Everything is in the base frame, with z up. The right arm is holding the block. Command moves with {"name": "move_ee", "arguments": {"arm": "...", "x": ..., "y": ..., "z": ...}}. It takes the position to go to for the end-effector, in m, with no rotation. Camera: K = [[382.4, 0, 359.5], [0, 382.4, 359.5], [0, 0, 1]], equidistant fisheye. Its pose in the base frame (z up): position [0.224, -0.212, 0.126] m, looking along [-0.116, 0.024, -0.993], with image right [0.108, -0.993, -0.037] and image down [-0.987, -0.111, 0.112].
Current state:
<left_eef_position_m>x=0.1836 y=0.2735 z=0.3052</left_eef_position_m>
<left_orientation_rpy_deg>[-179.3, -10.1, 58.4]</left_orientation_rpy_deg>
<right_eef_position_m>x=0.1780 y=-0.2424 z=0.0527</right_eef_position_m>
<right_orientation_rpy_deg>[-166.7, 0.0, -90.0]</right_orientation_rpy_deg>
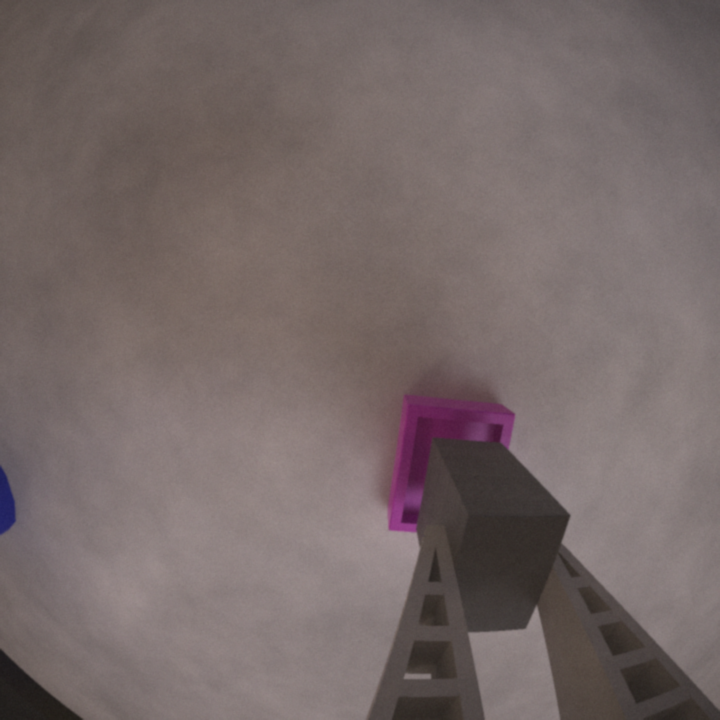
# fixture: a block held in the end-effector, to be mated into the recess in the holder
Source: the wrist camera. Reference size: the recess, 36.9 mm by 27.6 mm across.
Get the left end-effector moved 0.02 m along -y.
{"name": "move_ee", "arguments": {"arm": "left", "x": 0.1836, "y": 0.2535, "z": 0.3052}}

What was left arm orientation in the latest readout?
[-179.3, -10.1, 58.4]
